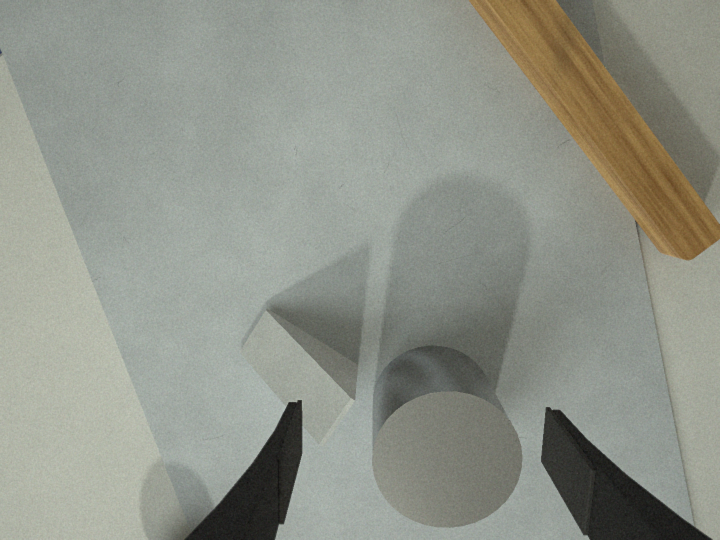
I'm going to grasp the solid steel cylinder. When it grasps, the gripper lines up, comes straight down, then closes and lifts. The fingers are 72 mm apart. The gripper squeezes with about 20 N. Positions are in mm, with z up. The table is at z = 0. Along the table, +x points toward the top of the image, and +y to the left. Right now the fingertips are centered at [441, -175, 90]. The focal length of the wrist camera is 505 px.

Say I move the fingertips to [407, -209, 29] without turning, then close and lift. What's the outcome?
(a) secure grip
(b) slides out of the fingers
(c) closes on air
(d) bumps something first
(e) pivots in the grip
d

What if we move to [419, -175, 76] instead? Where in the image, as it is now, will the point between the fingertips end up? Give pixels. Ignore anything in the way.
[416, 470]

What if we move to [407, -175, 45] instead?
[409, 453]
